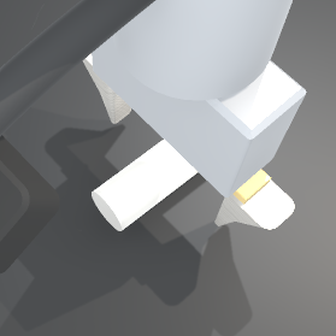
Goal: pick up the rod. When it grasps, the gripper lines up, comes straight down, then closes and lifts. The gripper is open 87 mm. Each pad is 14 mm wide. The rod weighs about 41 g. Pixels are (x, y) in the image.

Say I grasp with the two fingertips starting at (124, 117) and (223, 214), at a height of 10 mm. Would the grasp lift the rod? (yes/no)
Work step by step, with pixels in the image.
Way in: clear.
The fingers overlap it by 19 mm from their tips.
Width at the pads: 28 mm
Once gripped, the pads press on it head-on.
Weight: about 41 g
Center of mass: (155, 175), 14 mm horizontally from the middle of where it's gripped
The pads can hold that.
Answer: yes
